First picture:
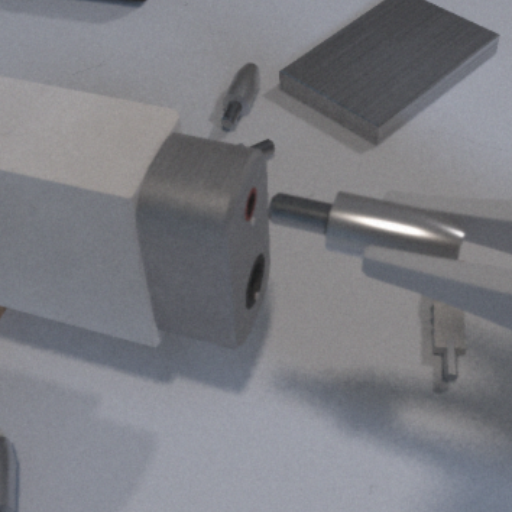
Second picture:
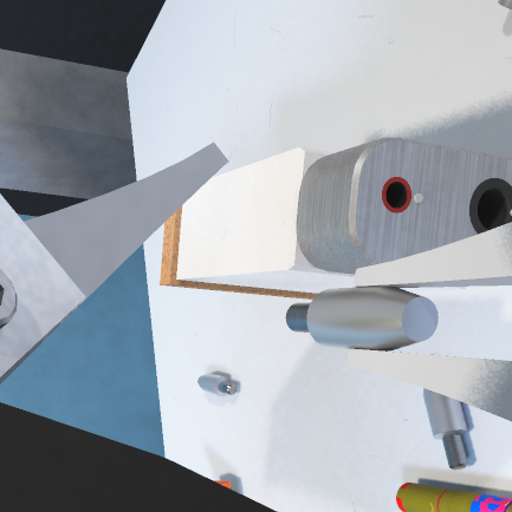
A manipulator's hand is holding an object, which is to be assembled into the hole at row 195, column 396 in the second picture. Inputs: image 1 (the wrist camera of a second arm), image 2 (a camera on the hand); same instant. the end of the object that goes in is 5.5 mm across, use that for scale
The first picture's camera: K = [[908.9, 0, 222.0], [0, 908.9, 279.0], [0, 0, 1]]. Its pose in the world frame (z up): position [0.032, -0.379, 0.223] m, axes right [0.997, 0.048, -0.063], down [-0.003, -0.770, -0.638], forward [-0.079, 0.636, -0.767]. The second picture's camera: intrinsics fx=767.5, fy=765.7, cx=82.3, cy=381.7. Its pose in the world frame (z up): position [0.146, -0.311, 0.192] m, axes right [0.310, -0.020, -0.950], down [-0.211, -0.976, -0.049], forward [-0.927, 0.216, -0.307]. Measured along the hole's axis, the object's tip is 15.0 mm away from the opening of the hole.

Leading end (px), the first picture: (271, 207)
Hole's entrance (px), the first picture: (250, 204)
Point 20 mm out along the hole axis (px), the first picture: (338, 223)
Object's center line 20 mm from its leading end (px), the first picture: (386, 232)
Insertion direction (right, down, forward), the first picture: [-0.94, -0.23, 0.27]
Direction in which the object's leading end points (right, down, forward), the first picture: [-0.94, -0.23, 0.26]
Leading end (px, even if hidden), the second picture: (296, 317)
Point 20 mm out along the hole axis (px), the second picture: (468, 180)
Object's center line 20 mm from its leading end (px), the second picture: (365, 318)
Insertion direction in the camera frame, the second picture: [-0.30, -0.09, 0.95]
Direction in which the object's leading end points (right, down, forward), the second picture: [-0.31, -0.09, 0.95]
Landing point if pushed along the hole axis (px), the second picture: (254, 316)
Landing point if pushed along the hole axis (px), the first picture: (190, 189)
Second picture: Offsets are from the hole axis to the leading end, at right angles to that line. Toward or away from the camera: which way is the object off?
Toward the camera
